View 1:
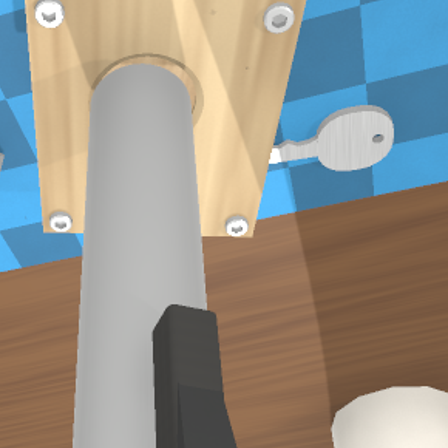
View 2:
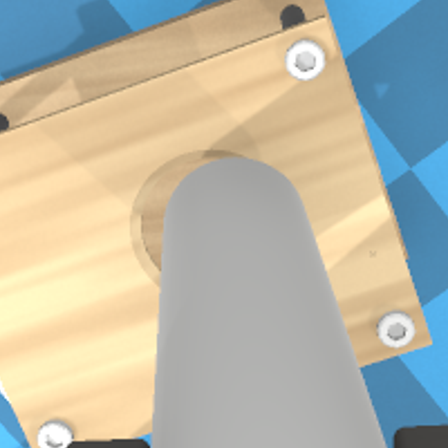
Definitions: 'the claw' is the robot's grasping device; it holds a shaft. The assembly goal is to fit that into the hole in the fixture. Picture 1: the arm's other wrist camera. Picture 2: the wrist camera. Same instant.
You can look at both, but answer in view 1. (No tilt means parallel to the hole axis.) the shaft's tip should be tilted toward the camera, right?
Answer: yes

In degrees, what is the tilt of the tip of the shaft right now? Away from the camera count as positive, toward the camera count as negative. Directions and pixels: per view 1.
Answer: +3°

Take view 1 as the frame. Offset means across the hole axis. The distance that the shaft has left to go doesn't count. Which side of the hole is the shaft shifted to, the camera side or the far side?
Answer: The camera side, 5 mm.

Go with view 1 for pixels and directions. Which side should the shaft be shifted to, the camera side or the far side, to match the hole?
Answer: The far side, 5 mm.

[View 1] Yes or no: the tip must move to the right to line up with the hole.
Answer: yes

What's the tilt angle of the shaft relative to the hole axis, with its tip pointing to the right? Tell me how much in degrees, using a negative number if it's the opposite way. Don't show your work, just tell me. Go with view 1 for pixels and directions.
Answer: 0

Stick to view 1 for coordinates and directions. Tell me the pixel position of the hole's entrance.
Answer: [146, 104]

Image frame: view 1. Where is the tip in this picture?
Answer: [140, 108]

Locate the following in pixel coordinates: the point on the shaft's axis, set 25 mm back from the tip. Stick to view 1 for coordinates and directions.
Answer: [141, 176]

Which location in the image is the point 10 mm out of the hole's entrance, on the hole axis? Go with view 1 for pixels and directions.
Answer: [146, 130]

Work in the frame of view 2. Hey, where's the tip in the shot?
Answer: [235, 227]

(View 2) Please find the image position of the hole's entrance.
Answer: [211, 229]

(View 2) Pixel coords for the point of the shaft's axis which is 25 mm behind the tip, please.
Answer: [242, 278]

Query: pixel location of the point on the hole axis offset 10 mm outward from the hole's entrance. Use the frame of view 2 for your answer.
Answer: [210, 248]

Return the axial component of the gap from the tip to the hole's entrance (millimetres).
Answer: 8 mm

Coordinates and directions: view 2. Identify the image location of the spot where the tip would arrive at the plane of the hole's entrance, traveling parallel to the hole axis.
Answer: [235, 212]

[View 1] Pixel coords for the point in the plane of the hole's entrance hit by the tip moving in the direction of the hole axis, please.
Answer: [140, 87]
